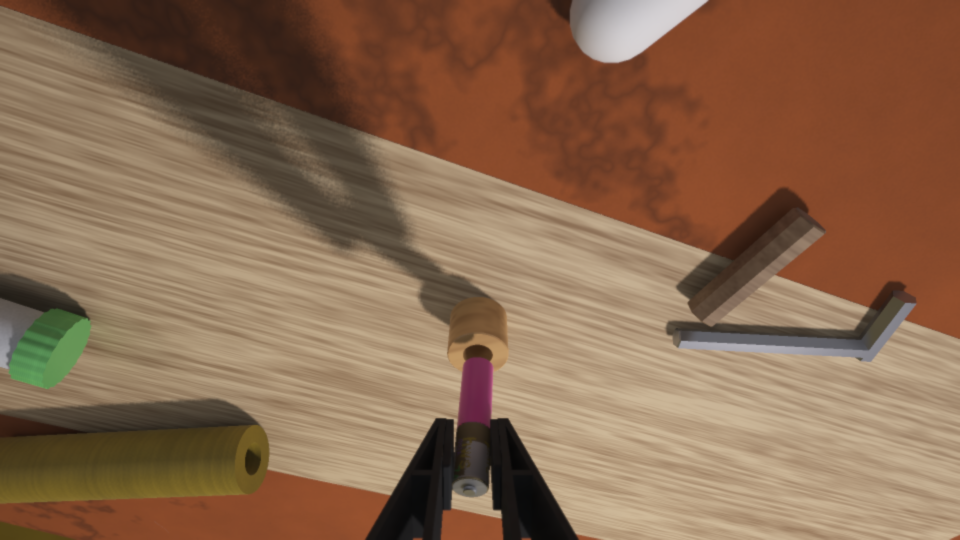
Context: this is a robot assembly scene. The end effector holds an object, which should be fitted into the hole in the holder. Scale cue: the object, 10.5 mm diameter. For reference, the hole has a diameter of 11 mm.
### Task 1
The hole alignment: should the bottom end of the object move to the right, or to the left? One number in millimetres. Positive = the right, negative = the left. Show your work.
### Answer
Leading end at (478, 366), hole at (477, 355)
Gap along the axis ≈ 10.3 mm
Pushed straight in, it lands at (478, 345)
Its miss has a component of 0.5 px to the right
Scale that way ≈ 2.76 px/mm
Offset = 0.5 / 2.76 = 0.2 mm
Final answer: -0.2

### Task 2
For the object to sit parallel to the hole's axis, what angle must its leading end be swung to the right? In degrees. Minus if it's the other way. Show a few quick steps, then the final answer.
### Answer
Leading end at (478, 366)
30 mm back along its center line: (472, 443)
If it were straight, that would be at (476, 443)
The difference has a component of 3.5 px to the left
At about 3.38 px/mm, that's 3.5 / 3.38 = 1.0 mm
Its tail end leans asin(1.0 / 30) = 2° that way, so its leading end points to the right
Final answer: -2

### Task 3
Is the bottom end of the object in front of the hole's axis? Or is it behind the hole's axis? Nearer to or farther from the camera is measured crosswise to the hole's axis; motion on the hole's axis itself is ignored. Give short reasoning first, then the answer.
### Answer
Leading end at (478, 366), hole at (477, 355)
Gap along the axis ≈ 10.3 mm
Pushed straight in, it lands at (478, 345)
Its miss has a component of 9.9 px toward the viewer
Scale that way ≈ 1.93 px/mm
Offset = 9.9 / 1.93 = 5.1 mm
Final answer: In front

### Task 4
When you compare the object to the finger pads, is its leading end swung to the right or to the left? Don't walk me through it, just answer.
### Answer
Right

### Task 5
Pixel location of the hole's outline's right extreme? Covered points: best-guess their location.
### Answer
(492, 355)

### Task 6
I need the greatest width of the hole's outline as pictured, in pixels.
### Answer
30

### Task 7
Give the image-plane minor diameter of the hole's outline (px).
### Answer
21

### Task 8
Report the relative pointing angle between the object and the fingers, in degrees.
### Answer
24
